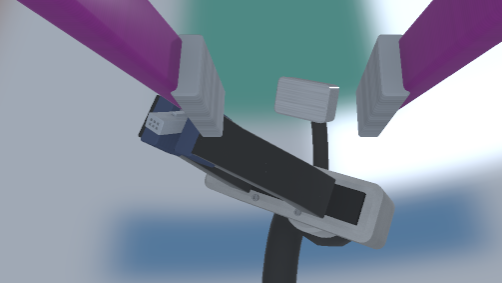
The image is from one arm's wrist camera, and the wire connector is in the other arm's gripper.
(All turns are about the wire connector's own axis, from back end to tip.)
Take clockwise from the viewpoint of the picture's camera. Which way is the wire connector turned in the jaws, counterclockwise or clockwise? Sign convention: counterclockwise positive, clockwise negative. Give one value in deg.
-13.9
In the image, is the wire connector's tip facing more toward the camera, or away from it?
Toward
